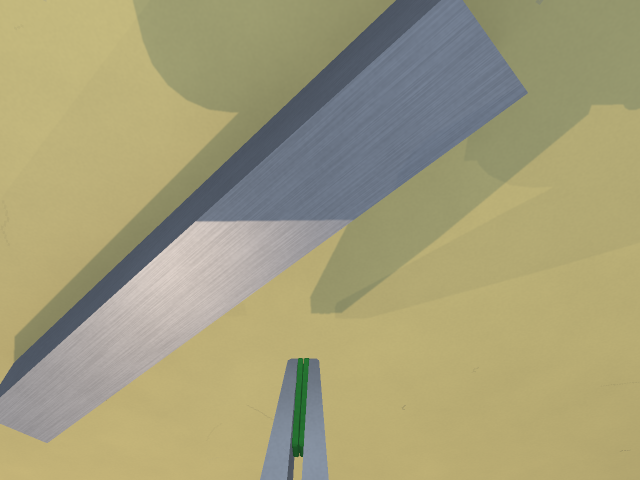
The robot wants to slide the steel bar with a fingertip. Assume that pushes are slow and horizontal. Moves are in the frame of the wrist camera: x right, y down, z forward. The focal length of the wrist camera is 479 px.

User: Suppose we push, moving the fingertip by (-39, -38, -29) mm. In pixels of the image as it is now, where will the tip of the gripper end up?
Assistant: (126, 229)

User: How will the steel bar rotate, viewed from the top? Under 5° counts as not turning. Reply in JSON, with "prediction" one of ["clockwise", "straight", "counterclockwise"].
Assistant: {"prediction": "counterclockwise"}

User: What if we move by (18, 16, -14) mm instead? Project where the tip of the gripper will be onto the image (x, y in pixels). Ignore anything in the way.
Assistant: (370, 442)

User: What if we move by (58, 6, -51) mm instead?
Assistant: (622, 469)
